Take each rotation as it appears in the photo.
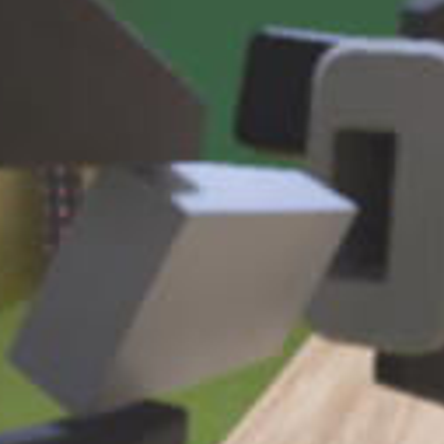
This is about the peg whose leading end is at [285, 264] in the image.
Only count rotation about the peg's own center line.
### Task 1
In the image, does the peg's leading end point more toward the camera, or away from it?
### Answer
away
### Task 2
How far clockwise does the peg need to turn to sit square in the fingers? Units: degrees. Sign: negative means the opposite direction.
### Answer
-25
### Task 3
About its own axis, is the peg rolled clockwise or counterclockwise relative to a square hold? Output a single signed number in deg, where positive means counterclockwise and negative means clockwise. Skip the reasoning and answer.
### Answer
-25
